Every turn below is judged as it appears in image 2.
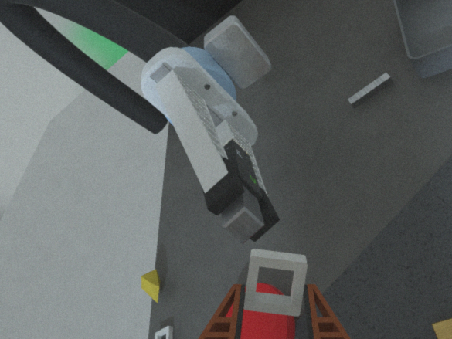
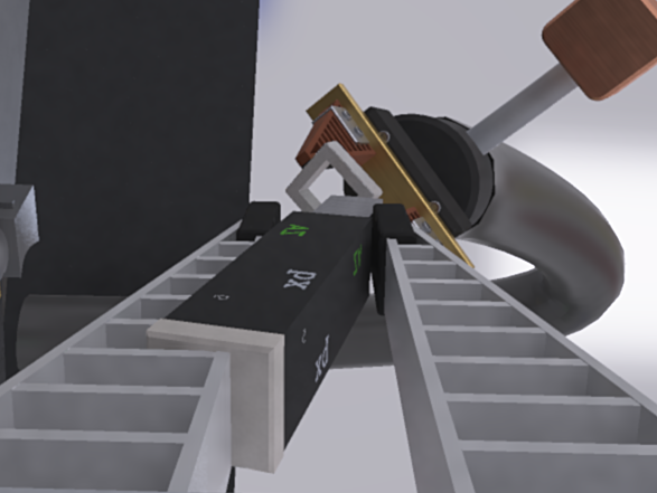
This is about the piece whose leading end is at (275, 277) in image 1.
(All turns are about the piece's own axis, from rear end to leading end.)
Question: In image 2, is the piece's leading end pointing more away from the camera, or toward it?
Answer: toward
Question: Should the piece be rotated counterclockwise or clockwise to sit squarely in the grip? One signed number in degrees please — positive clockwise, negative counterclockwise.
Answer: 8
